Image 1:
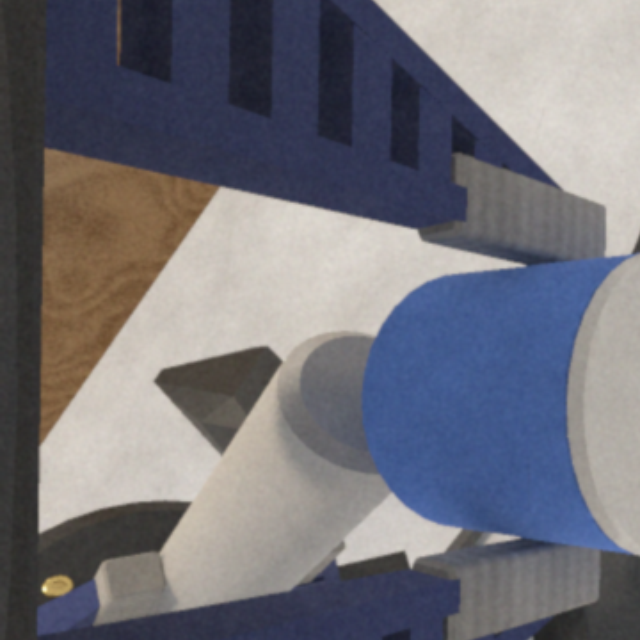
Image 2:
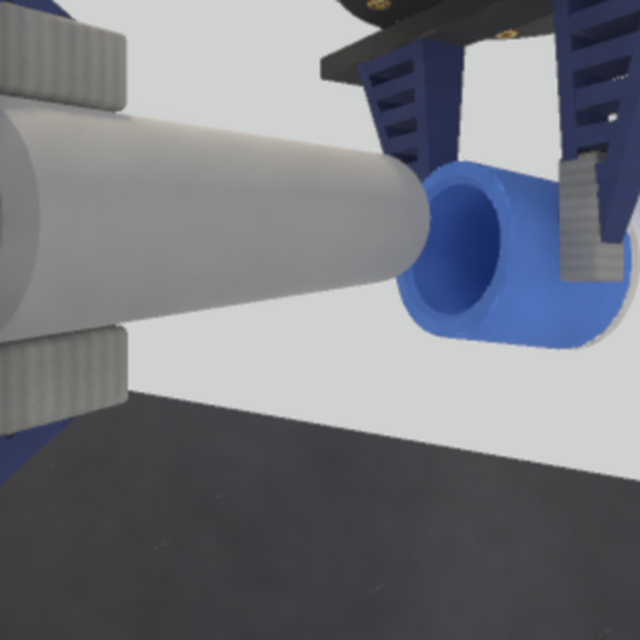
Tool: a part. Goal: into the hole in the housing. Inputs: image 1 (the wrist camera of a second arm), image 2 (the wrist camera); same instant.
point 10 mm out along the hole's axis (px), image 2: (403, 240)
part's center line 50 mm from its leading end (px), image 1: (261, 528)
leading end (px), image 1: (374, 393)
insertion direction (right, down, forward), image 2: [0.88, 0.14, 0.45]
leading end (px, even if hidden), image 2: (373, 217)

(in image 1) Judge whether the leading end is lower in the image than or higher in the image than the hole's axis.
higher
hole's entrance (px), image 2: (447, 247)
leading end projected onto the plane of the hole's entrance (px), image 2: (446, 231)

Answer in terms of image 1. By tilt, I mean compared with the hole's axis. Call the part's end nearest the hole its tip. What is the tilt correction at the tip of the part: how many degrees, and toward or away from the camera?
11° away from the camera

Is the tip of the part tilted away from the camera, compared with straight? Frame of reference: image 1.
No
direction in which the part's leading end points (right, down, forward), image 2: [0.55, -0.01, 0.84]

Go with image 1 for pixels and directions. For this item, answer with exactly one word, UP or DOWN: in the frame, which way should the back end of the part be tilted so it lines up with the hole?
UP
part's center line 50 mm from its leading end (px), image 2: (193, 218)
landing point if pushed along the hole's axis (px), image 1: (457, 394)

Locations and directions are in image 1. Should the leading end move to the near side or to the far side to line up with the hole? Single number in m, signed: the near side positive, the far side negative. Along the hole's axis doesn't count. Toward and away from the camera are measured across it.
-0.0031
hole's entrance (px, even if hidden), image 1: (476, 400)
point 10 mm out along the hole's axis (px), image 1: (424, 399)

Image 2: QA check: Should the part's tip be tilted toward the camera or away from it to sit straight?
The tip should be tilted 30° toward the camera.
